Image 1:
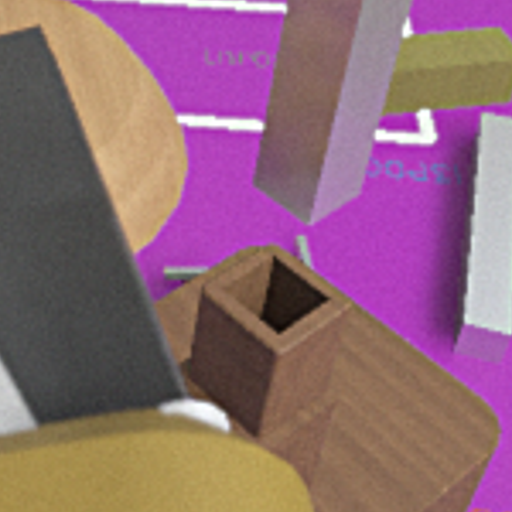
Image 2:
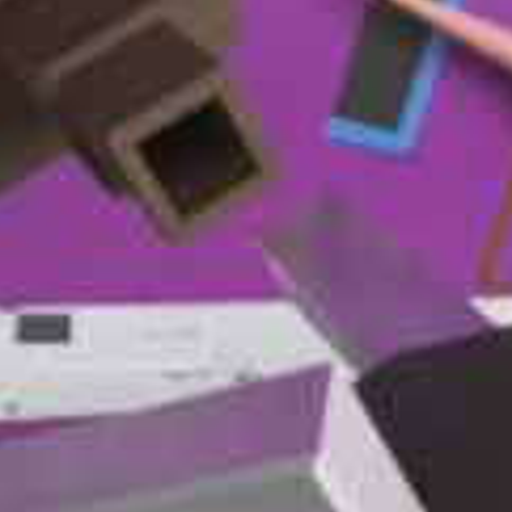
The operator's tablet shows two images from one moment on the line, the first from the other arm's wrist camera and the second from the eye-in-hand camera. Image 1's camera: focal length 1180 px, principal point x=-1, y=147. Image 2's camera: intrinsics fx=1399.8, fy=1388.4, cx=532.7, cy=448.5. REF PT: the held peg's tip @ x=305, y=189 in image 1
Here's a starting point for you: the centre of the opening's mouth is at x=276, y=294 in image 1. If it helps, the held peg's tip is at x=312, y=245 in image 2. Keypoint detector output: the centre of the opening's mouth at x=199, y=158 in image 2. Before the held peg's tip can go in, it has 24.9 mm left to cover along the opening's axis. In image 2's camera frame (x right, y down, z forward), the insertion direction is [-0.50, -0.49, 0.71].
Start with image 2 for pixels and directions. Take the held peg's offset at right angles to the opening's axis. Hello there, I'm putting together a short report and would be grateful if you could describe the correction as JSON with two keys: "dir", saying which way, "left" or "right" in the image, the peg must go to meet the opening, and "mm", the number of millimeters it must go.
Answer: {"dir": "left", "mm": 3.4}
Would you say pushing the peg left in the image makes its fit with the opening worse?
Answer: No
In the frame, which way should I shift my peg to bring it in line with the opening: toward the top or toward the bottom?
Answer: top
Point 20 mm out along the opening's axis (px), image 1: x=298, y=197
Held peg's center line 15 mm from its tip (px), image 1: x=325, y=102
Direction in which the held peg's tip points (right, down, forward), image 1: [0.00, 0.76, 0.65]
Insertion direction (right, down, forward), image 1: [0.00, 0.76, 0.65]
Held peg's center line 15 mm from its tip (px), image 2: x=372, y=303
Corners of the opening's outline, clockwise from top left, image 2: x=132, y=144, x=218, y=92, x=263, y=172, x=181, y=223
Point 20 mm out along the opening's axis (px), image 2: x=263, y=221
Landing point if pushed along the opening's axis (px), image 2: x=229, y=165
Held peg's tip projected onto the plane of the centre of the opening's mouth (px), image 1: x=276, y=312
